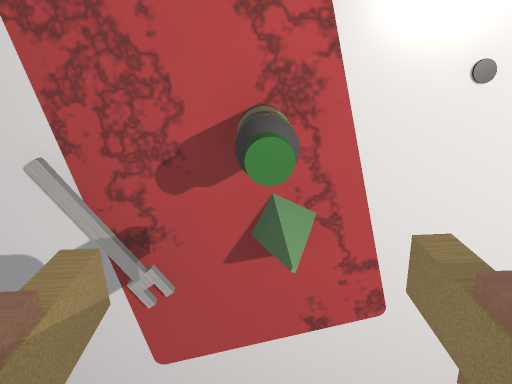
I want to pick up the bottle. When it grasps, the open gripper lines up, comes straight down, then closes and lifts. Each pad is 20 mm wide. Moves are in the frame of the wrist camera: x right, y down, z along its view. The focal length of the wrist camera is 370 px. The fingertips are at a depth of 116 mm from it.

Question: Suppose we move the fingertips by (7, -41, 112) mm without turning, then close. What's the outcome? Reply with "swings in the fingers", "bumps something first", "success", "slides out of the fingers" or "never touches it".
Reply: success
